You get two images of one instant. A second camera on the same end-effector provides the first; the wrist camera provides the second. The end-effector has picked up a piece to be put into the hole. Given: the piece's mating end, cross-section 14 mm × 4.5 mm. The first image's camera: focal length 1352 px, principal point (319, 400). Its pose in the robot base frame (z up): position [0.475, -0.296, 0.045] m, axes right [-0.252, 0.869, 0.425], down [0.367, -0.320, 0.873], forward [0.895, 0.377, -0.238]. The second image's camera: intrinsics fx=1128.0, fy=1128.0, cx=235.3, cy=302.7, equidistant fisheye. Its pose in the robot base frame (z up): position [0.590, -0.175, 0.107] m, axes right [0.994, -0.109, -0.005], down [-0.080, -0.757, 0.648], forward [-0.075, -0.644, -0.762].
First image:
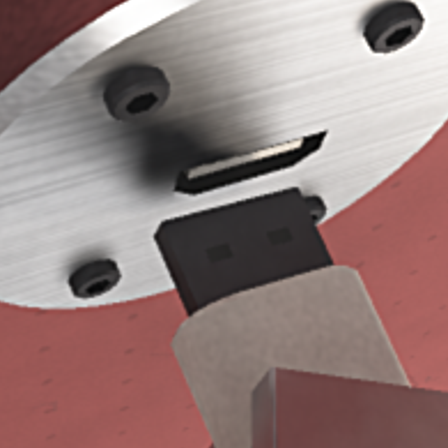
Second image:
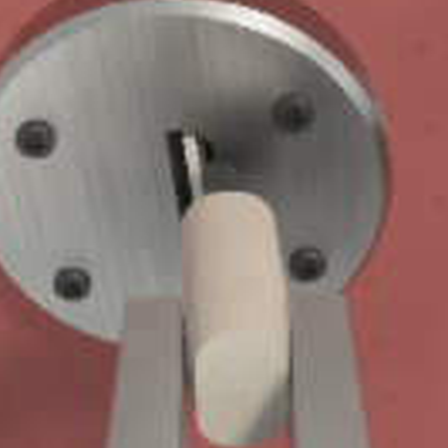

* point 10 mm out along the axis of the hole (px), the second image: (192, 231)
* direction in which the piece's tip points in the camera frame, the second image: [-0.06, -0.64, 0.77]
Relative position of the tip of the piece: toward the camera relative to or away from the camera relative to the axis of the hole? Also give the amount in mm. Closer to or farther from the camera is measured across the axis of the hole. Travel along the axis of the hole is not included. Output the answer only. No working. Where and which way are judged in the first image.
away, 2 mm
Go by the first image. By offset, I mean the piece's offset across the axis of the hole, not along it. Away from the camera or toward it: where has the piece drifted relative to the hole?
Away from it
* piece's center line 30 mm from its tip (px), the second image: (241, 385)
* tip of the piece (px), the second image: (224, 210)
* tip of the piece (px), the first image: (222, 213)
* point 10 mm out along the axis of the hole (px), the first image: (297, 262)
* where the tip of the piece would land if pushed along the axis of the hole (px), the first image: (212, 192)
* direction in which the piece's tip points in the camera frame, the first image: [-0.41, -0.90, 0.17]
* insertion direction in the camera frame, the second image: [0.00, -0.65, 0.76]
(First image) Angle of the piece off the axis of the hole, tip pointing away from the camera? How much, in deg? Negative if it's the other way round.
-4
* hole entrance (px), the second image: (195, 181)
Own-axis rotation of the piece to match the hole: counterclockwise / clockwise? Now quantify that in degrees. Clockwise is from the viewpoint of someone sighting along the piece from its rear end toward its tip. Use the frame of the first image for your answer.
counterclockwise, 6 deg
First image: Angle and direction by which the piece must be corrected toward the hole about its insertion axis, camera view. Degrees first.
6° counterclockwise
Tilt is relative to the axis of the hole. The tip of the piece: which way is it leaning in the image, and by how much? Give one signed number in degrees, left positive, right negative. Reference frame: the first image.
-2°
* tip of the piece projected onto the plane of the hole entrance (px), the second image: (224, 199)
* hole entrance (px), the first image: (249, 166)
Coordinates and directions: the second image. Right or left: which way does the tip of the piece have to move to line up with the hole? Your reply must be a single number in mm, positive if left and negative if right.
+4
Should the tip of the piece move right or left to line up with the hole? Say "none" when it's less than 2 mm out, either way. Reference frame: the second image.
left
